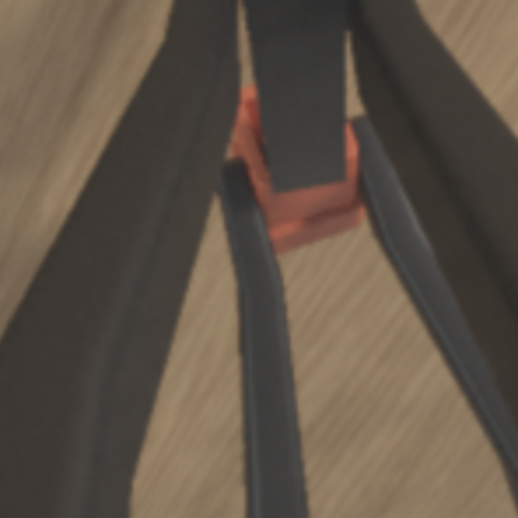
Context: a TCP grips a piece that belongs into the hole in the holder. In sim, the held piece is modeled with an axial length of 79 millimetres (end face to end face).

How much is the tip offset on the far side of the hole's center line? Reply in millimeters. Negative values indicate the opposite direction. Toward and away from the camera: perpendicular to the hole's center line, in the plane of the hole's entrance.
-5.9
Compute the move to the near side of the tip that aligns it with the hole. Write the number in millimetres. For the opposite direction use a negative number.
-5.9
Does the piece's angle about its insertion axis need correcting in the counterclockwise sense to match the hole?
Yes.
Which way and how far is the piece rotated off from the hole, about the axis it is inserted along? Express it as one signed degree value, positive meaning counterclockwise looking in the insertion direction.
-9°
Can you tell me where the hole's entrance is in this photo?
(290,121)
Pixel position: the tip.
(302,153)
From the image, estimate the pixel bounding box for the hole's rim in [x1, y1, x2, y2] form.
[242, 76, 341, 169]
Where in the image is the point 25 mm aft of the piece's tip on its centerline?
(297,91)
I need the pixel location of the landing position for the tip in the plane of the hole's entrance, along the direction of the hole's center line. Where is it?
(302,153)
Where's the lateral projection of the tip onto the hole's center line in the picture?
(290,121)
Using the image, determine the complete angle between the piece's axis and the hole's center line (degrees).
0
